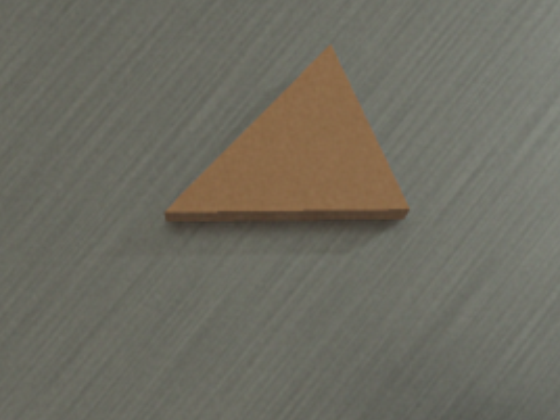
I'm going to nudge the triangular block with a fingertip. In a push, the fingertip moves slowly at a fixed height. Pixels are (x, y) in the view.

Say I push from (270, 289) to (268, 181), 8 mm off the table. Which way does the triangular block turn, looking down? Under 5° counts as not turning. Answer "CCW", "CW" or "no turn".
CW
